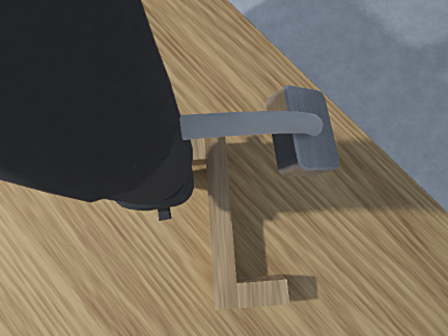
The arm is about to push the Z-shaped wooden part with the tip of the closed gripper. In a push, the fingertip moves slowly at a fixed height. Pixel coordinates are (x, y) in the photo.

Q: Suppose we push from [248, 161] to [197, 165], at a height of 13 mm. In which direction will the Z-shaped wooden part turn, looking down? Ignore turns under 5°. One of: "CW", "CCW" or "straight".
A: CCW
